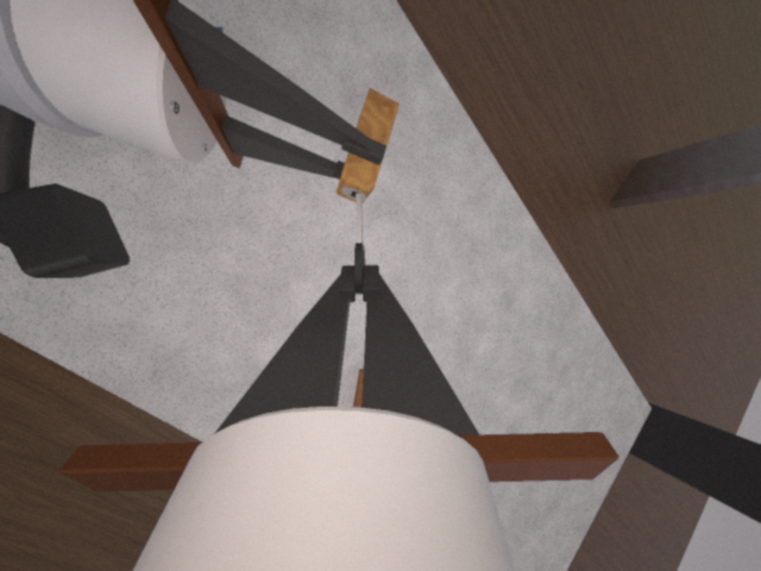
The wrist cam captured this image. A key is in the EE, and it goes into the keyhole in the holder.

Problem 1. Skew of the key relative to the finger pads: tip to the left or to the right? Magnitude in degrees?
0.0°
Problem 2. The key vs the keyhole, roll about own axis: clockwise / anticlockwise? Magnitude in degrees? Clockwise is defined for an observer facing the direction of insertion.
Can't tell exactly from this view: probably between 11.0° anticlockwise and 45.0° anticlockwise. A closer look or another angle would help.
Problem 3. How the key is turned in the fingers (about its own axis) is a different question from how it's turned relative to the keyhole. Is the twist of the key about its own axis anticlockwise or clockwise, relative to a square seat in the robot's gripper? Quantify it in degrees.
Can't tell exactly from this view: probably between 11.0° clockwise and 23.0° anticlockwise. I'd look again from closer, or from another side.
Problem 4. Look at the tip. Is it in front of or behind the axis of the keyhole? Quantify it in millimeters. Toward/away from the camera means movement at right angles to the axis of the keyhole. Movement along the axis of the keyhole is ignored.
In front, 12.6 mm
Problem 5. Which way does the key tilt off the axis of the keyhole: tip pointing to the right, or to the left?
Left
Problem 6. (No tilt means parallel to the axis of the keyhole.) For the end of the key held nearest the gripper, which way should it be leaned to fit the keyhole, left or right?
left
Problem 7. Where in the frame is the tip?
(359, 191)
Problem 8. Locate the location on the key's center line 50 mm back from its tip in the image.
(360, 287)
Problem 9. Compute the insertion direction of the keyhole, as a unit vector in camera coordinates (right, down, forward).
[0.28, -0.96, 0.08]
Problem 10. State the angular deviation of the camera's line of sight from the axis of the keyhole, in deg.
68.8°
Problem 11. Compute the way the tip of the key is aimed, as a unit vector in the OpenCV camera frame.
[-0.02, -1.00, 0.05]
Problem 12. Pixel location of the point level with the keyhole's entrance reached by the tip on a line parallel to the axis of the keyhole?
(360, 187)
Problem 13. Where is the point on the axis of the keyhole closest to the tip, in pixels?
(352, 198)
